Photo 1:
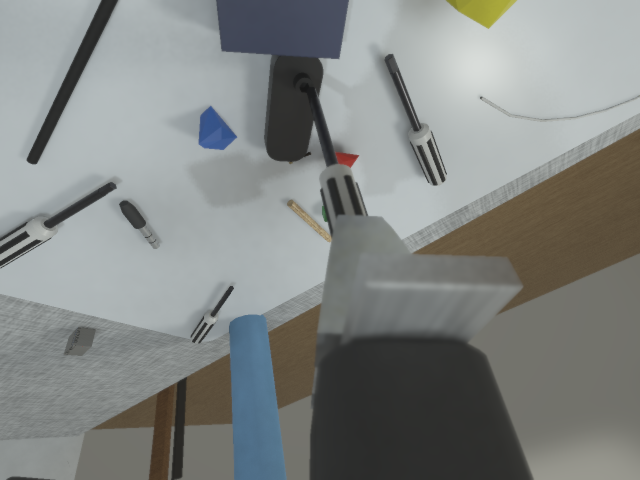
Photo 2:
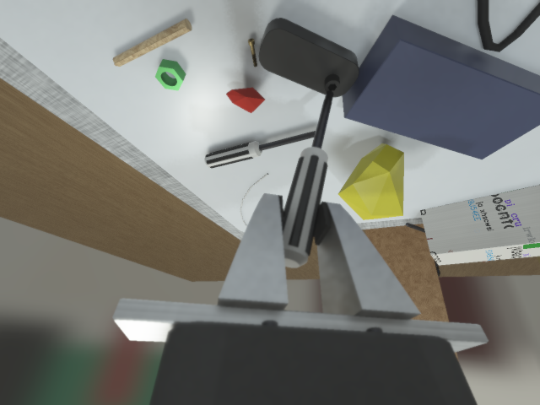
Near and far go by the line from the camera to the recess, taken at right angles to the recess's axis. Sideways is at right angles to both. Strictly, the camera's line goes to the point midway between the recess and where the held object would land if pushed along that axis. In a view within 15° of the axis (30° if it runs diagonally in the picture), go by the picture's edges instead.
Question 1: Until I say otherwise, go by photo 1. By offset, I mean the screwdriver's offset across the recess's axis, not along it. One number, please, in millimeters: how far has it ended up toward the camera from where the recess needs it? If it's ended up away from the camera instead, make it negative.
-2.2 mm
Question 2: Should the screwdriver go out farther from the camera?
No
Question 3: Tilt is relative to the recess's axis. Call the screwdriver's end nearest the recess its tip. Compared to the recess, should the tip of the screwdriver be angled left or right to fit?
Left.
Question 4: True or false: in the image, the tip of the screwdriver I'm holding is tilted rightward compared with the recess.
True
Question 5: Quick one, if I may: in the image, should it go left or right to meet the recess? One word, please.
left
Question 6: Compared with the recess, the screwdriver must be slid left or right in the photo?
Left
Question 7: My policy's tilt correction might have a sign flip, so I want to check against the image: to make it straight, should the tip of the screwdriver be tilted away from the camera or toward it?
The tip should be tilted away from the camera.
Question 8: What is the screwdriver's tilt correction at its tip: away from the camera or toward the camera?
The tip needs 9° away from the camera.
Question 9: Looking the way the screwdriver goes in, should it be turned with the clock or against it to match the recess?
With it
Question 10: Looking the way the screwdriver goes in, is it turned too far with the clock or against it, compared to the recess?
Against it
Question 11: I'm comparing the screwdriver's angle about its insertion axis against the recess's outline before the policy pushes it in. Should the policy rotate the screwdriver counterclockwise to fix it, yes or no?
No.
